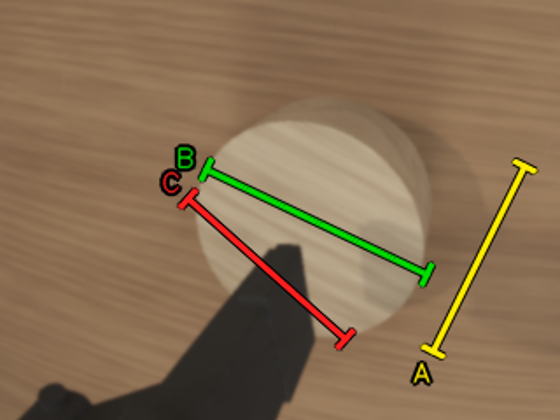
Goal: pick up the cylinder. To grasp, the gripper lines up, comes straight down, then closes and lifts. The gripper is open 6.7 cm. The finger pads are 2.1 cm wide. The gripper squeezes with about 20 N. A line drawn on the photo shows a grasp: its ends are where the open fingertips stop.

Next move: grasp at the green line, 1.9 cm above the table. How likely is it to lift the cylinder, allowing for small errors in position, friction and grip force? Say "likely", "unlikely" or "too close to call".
likely
